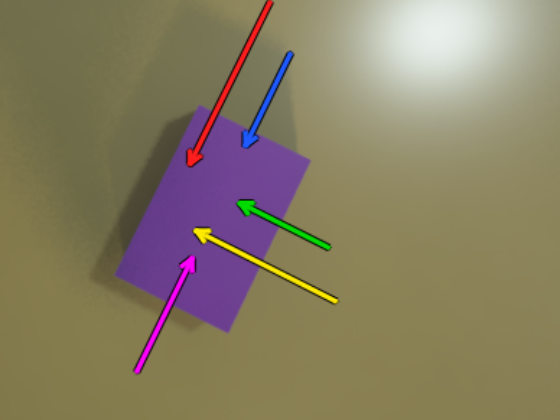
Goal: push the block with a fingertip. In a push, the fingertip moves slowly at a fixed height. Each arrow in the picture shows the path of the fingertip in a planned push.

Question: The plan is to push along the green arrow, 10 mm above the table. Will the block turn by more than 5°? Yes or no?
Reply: Yes

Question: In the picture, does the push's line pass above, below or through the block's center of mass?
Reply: Above it

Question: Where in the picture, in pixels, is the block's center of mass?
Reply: (212, 212)

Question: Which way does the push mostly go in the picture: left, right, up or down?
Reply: left
